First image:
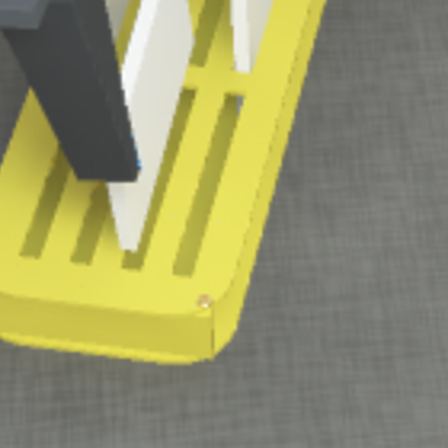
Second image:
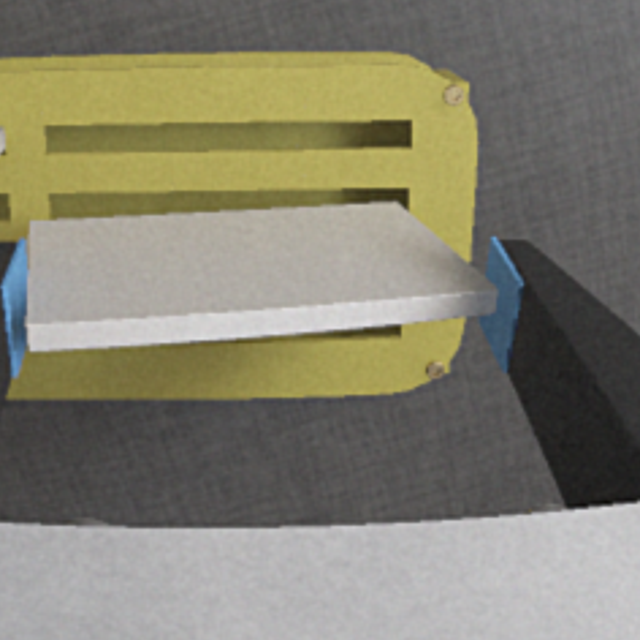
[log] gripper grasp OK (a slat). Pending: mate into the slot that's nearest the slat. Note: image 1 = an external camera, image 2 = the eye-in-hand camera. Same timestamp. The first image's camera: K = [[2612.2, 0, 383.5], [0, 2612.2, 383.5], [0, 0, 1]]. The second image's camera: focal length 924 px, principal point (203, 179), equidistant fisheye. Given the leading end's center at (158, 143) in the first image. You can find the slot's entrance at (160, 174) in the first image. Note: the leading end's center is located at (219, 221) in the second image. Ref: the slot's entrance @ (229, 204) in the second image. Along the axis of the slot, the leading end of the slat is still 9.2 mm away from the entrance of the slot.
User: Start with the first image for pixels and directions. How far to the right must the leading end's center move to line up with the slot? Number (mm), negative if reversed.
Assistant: 0
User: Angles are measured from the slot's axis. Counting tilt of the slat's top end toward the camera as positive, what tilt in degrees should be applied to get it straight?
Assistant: -9°
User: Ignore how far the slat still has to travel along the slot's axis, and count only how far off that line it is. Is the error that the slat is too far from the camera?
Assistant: Yes
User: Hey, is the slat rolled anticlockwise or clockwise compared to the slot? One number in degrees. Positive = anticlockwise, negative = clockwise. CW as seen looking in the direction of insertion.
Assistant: -1
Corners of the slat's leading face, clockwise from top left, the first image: (179, 40), (193, 42), (136, 251), (121, 249)
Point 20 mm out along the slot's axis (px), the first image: (155, 119)
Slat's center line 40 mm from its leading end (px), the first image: (141, 47)
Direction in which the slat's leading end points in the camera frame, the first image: [0.03, 0.52, 0.85]
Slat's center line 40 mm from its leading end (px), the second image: (270, 311)
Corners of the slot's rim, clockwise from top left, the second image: (47, 193), (410, 187), (408, 215), (49, 220)
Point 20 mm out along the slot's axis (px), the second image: (232, 239)
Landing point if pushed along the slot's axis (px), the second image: (218, 206)
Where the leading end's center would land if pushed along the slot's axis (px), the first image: (160, 168)
